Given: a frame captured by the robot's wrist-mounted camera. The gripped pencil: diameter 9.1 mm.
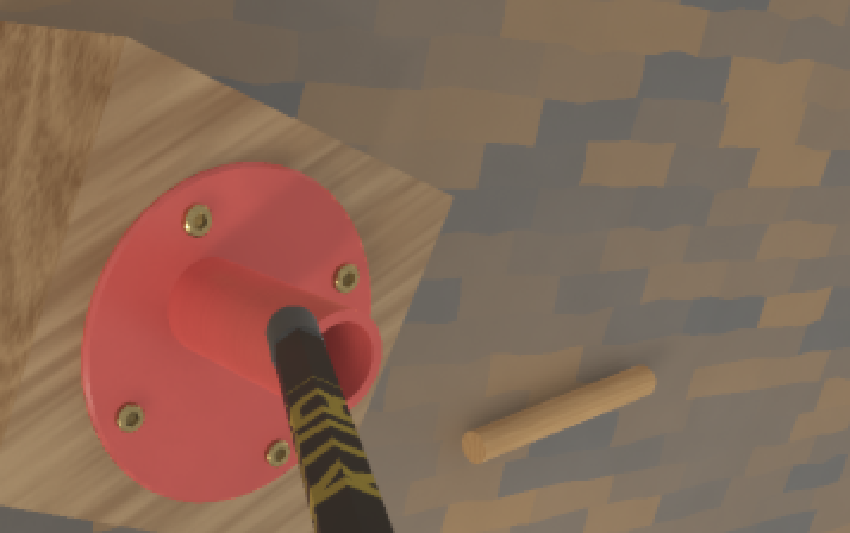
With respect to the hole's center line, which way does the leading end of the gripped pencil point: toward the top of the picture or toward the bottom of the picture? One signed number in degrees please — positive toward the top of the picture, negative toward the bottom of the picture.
13.9
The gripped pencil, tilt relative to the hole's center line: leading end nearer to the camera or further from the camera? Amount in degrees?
Further, 26.9 deg
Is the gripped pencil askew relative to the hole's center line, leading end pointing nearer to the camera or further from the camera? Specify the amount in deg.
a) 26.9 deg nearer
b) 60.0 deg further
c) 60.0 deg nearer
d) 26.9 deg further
d
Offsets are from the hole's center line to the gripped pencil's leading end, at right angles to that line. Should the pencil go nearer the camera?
No
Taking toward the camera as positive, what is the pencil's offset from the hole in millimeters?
16 mm
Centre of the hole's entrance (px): (339, 364)
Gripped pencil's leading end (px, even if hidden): (291, 329)
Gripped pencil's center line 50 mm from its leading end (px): (325, 442)
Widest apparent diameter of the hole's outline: 88 px
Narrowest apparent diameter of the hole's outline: 63 px
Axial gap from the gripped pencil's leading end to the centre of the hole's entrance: 3 mm
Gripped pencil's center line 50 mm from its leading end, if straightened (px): (497, 419)
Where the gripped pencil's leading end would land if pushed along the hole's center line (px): (282, 325)
